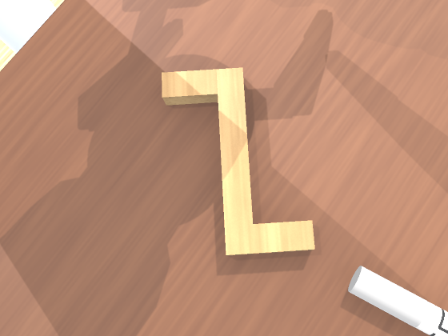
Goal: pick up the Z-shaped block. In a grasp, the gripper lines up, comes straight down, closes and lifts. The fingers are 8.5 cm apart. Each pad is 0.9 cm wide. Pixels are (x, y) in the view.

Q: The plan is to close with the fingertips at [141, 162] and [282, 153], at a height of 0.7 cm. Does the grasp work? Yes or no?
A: Yes
